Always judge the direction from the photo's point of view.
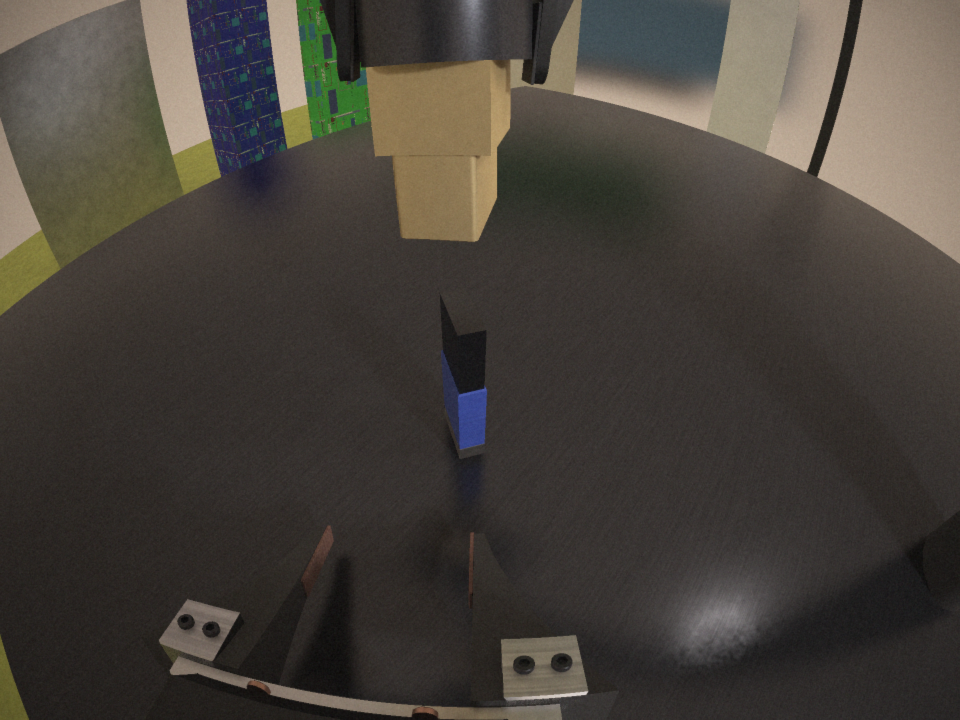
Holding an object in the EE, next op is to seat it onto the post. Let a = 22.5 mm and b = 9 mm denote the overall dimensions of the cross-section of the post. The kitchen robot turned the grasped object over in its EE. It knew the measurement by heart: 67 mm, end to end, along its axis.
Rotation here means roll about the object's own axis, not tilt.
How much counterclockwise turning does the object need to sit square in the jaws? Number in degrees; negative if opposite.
17
